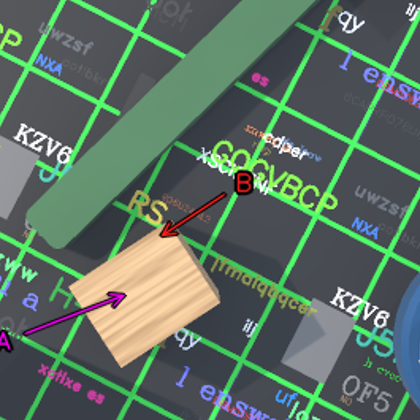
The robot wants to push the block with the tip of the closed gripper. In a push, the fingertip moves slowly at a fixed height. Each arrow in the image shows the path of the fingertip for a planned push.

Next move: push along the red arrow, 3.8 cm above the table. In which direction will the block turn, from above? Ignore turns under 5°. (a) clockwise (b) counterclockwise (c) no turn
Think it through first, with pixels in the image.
The push goes from [224, 194] to [162, 235].
In the image, it goes mostly left.
The center of mass is at [148, 289].
The push's line passes above the center of mass.
Pushing left, above the center of mass, turns it counterclockwise.
Answer: b
